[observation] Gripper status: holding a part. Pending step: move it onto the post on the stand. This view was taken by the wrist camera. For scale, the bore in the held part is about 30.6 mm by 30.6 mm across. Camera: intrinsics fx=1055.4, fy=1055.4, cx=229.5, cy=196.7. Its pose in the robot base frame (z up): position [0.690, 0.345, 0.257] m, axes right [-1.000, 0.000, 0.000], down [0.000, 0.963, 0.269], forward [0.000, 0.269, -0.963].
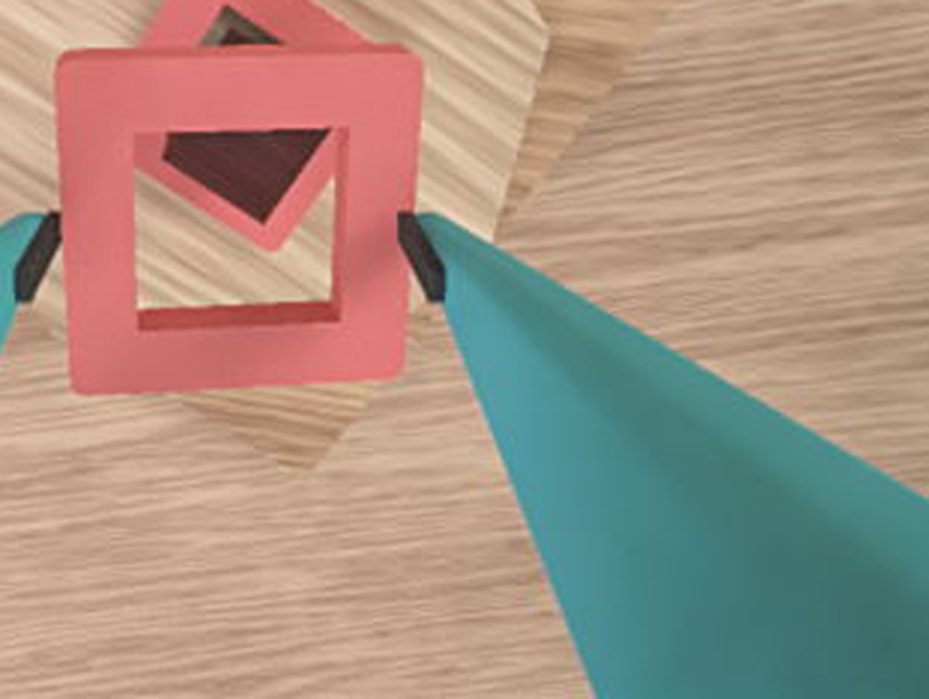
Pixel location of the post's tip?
[247, 145]

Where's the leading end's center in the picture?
[234, 212]

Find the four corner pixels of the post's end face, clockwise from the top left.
[233, 73], [319, 131], [261, 214], [175, 159]

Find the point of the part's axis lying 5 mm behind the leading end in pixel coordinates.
[238, 224]

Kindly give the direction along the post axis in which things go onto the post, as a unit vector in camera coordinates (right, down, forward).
[0.00, -0.27, 0.96]

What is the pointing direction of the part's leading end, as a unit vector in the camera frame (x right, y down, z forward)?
[-0.12, -0.33, 0.94]

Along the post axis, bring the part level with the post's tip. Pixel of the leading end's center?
[234, 165]

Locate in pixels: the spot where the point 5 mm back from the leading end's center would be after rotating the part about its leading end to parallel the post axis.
[235, 222]

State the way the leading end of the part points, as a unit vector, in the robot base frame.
[0.12, -0.07, -0.99]

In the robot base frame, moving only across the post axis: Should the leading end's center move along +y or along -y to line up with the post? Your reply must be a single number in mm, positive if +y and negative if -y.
-3.6

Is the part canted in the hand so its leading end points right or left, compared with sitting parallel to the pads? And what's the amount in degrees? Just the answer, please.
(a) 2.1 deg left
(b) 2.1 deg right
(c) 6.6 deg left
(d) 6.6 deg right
c

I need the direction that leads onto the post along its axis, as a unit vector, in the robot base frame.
[0.00, 0.00, -1.00]

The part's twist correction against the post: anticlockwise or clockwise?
The twist correction is clockwise.

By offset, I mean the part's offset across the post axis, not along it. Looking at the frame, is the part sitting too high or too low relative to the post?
Too low

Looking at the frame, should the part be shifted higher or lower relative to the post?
Higher

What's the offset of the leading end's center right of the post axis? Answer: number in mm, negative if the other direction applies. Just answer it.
-2.4

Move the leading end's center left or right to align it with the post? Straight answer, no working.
right

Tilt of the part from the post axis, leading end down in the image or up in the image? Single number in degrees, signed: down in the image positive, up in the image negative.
-3.9

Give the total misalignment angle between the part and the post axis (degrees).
7.7 deg
